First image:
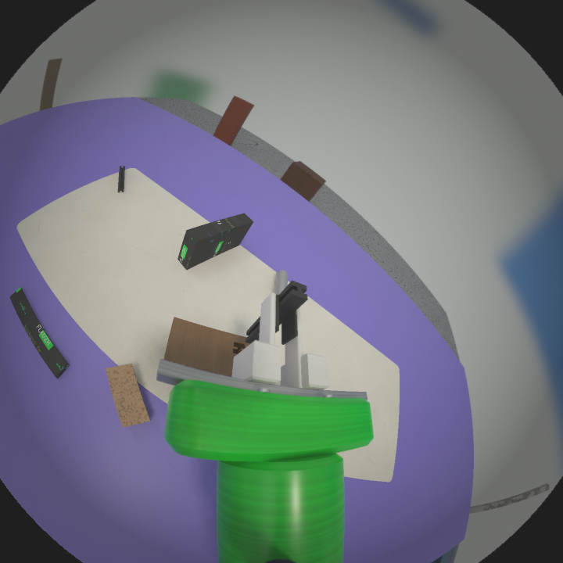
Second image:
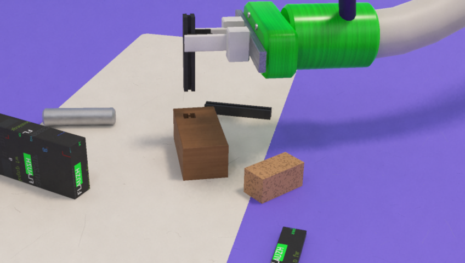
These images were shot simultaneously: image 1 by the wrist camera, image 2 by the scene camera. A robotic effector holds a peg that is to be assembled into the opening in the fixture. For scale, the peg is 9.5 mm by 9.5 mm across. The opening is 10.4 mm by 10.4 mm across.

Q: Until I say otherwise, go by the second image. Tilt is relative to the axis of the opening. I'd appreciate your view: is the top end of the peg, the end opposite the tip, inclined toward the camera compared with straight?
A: Yes
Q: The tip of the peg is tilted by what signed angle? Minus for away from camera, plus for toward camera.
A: -3°
